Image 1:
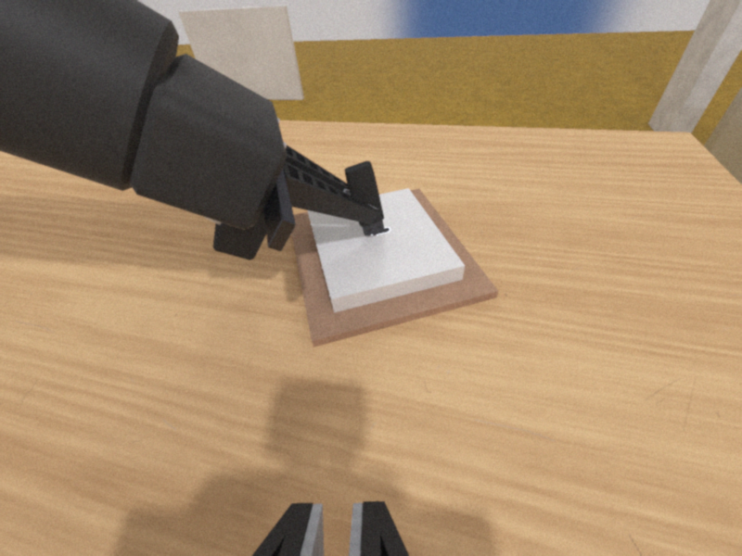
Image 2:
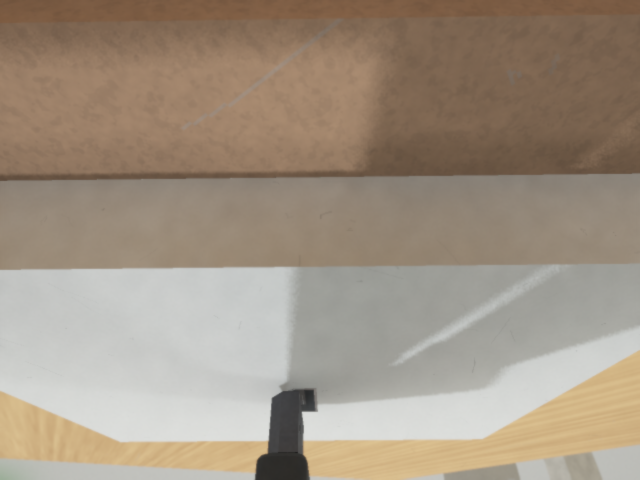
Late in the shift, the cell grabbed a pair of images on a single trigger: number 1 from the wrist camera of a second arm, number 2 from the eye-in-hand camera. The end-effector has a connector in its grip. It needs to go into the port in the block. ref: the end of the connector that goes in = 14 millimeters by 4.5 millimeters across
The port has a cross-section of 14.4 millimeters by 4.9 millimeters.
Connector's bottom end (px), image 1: x=374, y=231
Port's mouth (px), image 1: x=379, y=231
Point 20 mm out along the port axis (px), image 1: x=378, y=206
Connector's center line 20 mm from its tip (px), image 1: x=368, y=207
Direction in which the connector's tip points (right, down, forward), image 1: [0.21, 0.67, 0.71]
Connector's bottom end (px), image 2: x=288, y=408
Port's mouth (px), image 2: x=301, y=401
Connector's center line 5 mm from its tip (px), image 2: x=286, y=440
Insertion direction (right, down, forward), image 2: [0.00, -0.80, 0.61]
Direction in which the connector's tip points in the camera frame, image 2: [-0.01, -0.70, 0.71]
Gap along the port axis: 2 mm
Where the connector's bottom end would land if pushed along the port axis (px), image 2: x=289, y=394
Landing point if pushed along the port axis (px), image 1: x=374, y=234

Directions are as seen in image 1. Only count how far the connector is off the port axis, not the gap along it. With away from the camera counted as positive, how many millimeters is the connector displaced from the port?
-3 mm

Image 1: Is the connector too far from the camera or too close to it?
Too close to the camera, by 3 mm.

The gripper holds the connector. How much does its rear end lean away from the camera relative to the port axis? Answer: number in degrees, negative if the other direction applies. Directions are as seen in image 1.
-1.4

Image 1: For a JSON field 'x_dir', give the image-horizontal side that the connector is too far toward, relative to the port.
left

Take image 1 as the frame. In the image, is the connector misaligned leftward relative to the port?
Yes

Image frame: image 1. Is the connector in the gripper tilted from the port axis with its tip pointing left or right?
Right

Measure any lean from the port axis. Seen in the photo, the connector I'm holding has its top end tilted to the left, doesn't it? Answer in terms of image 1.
Yes
